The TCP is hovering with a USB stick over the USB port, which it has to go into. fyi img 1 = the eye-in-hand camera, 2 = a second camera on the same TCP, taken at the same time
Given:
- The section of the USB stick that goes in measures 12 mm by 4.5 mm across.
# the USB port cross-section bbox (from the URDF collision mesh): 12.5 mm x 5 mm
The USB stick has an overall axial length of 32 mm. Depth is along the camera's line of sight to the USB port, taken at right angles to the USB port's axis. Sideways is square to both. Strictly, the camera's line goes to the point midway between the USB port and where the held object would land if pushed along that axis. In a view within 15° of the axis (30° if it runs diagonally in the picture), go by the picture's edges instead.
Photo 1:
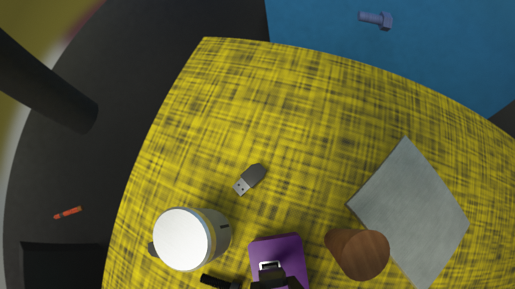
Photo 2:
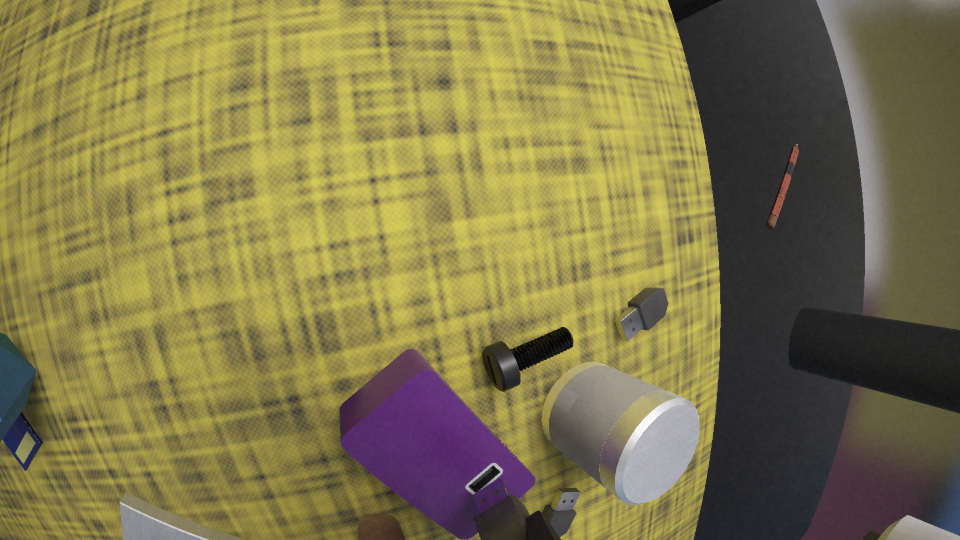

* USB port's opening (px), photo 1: (269, 265)
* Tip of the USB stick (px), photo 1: (269, 270)
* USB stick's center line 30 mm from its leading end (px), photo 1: (273, 282)
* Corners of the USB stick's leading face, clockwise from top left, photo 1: (260, 269), (277, 266), (278, 272), (261, 274)
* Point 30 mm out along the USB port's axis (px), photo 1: (265, 278)
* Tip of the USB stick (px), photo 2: (489, 488)
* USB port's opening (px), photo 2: (484, 479)
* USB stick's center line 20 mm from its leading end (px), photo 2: (506, 528)
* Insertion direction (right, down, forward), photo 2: [-0.35, -0.07, 0.93]
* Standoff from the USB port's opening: 7.7 mm
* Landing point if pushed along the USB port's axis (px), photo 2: (481, 477)
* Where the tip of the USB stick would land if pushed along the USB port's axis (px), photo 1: (270, 267)

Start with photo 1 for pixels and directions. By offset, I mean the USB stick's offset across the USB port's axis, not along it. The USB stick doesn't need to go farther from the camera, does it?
No, it doesn't.

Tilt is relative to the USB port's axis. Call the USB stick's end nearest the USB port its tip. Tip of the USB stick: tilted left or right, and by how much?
Left by 8°

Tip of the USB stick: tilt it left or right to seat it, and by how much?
Right by 8°

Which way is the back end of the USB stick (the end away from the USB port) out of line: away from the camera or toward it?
Toward it

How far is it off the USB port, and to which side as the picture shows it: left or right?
0.9 mm to the right
